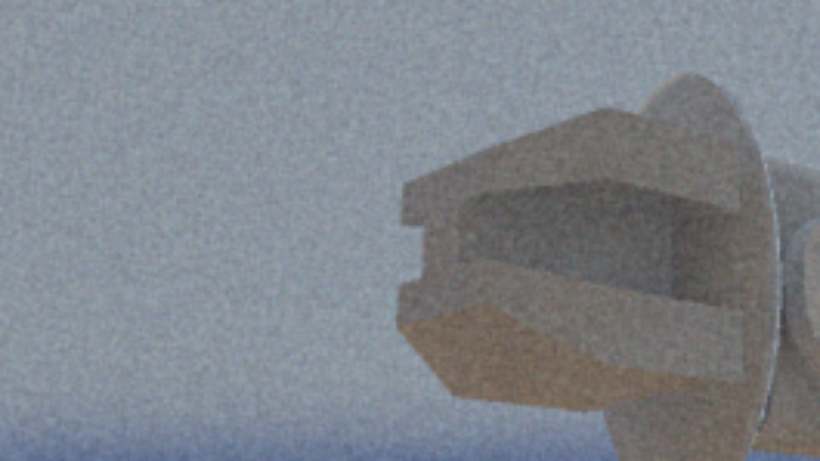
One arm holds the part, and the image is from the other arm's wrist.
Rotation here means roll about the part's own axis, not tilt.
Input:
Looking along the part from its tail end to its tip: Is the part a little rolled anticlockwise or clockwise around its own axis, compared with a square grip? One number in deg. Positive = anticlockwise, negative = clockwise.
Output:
2
